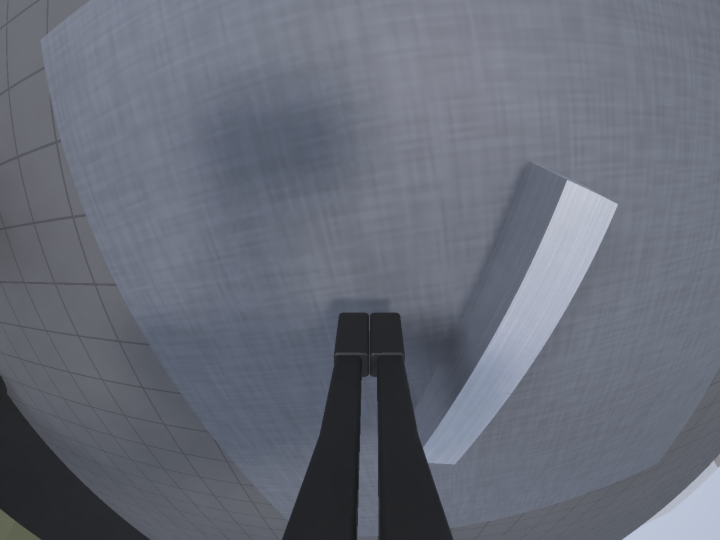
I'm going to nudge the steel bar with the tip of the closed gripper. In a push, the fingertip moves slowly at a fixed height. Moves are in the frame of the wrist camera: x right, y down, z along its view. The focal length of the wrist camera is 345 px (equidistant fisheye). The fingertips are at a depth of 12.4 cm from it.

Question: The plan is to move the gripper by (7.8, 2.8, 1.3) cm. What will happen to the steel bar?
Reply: It slides, and turns counterclockwise by about 30° (seen from above).

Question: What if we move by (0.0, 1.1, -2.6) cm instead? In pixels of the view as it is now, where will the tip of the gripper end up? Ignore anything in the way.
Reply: (371, 373)

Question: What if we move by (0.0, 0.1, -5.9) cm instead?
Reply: (377, 376)
